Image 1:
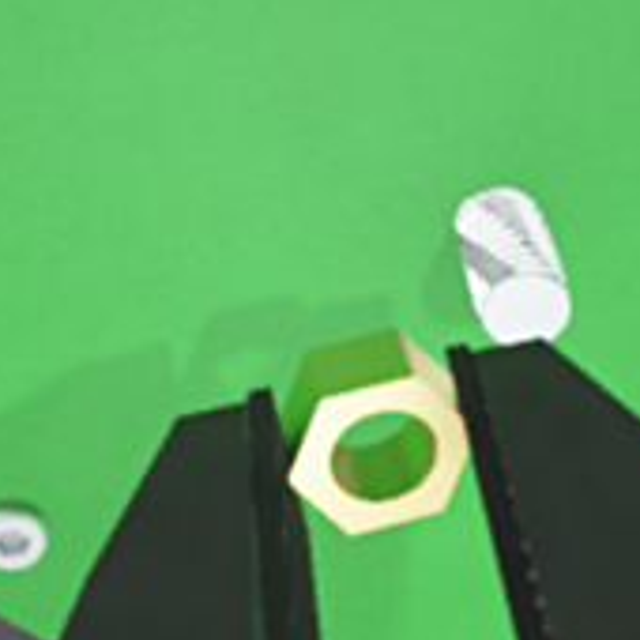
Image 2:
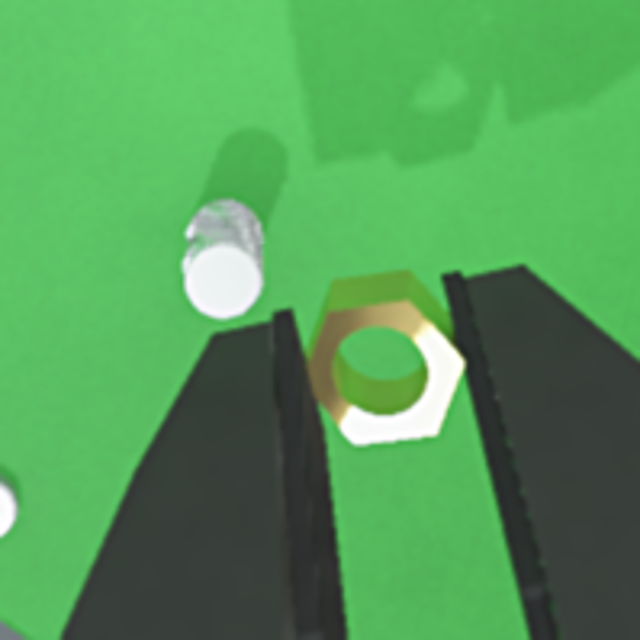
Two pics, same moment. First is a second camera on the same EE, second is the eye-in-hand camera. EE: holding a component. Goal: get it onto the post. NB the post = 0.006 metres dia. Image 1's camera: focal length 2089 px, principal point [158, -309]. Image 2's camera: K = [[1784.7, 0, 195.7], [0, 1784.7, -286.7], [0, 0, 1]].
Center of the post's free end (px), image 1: [526, 311]
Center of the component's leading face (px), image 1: [363, 400]
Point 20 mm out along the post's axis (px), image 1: [599, 547]
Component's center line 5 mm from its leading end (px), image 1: [383, 455]
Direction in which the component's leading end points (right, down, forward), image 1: [-0.13, -0.32, 0.94]
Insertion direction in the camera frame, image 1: [-0.04, -0.37, 0.93]
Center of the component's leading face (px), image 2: [383, 336]
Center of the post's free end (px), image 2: [222, 281]
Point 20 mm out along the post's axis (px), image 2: [215, 408]
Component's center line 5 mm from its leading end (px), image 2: [381, 371]
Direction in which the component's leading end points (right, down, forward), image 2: [0.13, -0.14, 0.98]
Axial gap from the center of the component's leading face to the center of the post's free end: 8.2 mm
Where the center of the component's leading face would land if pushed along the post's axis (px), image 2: [376, 288]
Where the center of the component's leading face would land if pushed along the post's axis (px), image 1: [347, 311]

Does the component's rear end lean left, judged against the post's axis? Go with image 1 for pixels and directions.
No

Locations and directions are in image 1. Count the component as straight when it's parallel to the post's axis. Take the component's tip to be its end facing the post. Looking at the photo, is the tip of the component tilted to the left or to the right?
To the left.

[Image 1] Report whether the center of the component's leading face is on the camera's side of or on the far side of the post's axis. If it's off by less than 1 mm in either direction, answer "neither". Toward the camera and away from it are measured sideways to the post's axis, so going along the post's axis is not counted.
Camera's side

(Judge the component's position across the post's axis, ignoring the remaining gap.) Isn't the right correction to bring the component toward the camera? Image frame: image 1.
No

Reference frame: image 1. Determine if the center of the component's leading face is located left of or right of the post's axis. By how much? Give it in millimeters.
Left, 11.1 mm

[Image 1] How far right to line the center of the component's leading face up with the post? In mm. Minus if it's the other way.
+11.1

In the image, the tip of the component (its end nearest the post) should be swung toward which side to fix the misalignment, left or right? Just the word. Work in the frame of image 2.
left

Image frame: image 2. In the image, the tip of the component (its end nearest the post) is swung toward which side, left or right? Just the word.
right
